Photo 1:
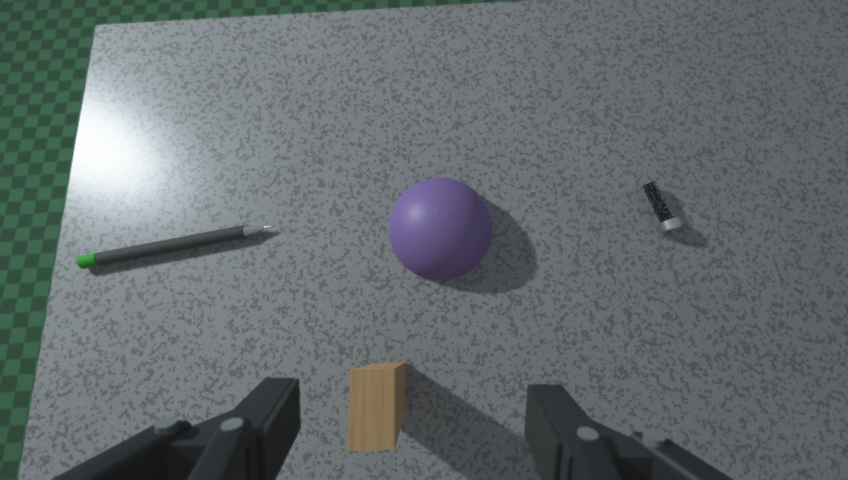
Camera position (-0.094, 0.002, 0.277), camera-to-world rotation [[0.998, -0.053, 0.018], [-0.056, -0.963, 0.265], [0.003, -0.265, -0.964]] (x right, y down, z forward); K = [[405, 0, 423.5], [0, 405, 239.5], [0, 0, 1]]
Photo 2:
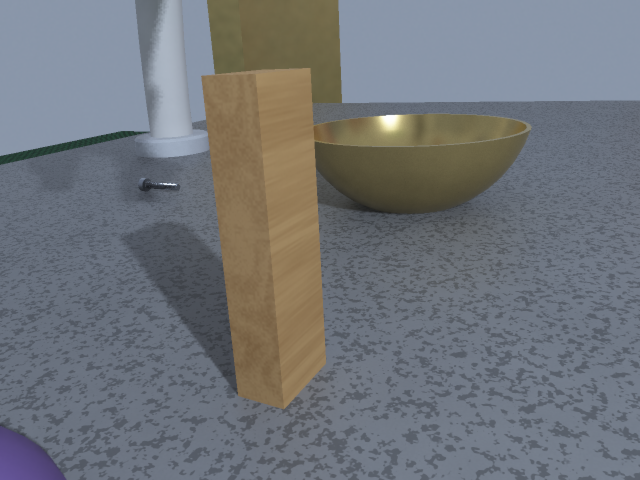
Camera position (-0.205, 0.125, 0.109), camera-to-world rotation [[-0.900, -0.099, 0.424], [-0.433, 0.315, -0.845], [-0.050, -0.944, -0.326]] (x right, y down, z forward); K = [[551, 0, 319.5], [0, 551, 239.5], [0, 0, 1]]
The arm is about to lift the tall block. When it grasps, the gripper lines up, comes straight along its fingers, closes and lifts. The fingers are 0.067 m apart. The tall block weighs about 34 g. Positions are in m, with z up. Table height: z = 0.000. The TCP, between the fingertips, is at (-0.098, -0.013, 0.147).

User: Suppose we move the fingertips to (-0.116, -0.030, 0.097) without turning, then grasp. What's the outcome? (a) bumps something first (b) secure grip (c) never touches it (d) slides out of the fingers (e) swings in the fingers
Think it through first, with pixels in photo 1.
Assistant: Open fingertips: (290, 435) and (455, 440)
Their height above the table: 0.097 m
Way in: clear.
The fingers overlap it by 0.008 m from their tips.
Width at the pads: 0.018 m
Once gripped, the pads press on it head-on.
Weight: about 34 g
Center of mass: (383, 395)
The pads can hold that.
Answer: b
